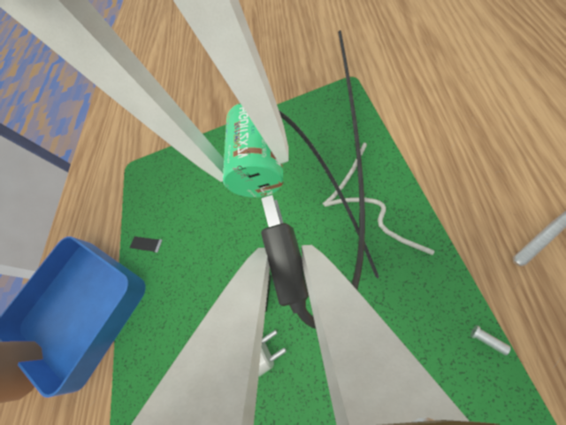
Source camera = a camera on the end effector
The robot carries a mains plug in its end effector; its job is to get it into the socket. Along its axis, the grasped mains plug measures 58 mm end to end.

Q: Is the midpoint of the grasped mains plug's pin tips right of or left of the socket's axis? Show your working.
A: Tip at (269, 198), socket at (259, 180)
Gap along the axis ≈ 12.7 mm
Pushed straight in, it lands at (269, 180)
Its miss has a component of 9.9 px right
Scale that way ≈ 1.66 px/mm
Offset = 9.9 / 1.66 = 6.0 mm
Answer: Right
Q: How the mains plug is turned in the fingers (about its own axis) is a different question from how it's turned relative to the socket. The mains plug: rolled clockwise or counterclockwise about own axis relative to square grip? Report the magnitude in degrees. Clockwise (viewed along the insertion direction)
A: 10 degrees counterclockwise
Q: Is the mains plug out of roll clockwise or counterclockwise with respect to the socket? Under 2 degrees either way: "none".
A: Clockwise
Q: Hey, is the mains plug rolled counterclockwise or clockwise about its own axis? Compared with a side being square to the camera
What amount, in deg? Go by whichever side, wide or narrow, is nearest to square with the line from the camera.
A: 10 degrees counterclockwise
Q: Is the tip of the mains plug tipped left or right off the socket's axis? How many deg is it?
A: 13 degrees left
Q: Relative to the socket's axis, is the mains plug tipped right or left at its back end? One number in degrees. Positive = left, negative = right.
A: -13
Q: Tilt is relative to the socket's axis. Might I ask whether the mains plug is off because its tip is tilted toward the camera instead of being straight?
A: Yes
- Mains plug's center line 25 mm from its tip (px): (280, 240)
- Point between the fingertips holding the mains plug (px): (285, 255)
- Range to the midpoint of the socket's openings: 16.4 cm
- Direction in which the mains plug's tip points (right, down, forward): [-0.27, -0.94, 0.21]
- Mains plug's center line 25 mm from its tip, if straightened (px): (270, 239)
